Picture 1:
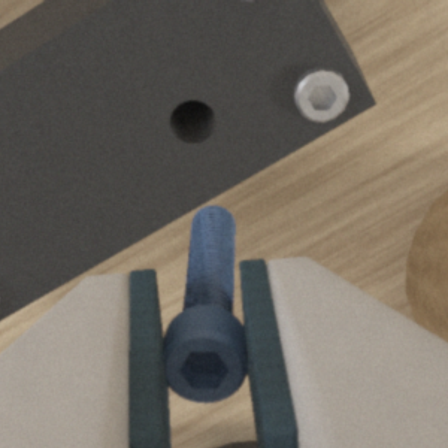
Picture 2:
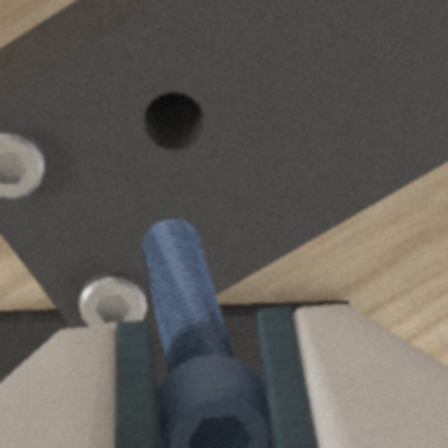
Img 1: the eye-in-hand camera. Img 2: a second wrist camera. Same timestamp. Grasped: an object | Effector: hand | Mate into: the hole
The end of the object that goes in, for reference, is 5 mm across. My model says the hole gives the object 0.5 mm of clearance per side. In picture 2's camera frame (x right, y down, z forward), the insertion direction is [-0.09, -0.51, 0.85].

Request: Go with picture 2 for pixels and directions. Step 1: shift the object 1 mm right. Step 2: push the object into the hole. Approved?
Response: No. Swing the object's back end 5 deg left and 2 deg towards the camera, pivoting on its tip. Then make that move, and slide it straight in.
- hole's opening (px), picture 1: (193, 122)
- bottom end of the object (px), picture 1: (213, 224)
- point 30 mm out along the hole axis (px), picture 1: (204, 229)
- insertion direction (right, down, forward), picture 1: [-0.09, -0.55, 0.83]
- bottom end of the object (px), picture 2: (171, 244)
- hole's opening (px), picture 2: (174, 121)
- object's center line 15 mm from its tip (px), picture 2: (192, 332)
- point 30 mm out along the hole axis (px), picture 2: (183, 247)
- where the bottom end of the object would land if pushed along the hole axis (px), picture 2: (163, 122)
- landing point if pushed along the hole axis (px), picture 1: (200, 121)
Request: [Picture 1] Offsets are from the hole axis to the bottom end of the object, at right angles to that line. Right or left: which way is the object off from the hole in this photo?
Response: It's off to the right.
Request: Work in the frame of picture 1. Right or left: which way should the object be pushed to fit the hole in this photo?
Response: It should be pushed to the left.
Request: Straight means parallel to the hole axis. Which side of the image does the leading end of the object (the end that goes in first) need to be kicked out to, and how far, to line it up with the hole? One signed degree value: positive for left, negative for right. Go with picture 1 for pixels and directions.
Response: 5°
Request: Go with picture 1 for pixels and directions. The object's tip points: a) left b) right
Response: b
